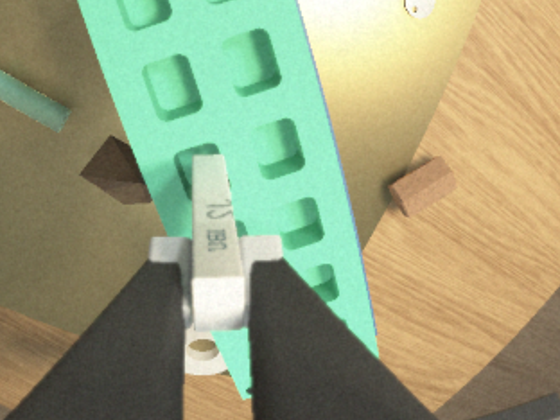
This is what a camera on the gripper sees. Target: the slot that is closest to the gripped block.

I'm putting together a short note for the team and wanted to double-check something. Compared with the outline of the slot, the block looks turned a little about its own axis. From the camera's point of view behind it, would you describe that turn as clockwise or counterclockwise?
Clockwise
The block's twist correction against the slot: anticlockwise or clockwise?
The twist correction is anticlockwise.
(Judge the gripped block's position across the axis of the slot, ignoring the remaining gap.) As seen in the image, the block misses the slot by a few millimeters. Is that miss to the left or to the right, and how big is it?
To the right, 1.8 mm
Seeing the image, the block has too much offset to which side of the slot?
The right
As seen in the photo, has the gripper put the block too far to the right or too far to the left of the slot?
It has put it too far to the right.
